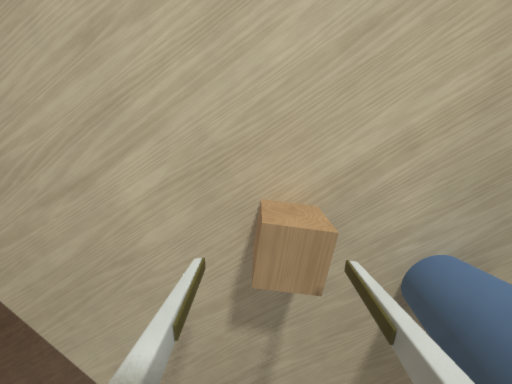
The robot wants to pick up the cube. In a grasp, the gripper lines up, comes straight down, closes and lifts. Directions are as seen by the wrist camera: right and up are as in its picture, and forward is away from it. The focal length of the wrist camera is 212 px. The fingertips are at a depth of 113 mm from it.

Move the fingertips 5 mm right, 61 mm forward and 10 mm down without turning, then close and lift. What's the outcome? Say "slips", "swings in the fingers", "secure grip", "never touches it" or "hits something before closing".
secure grip
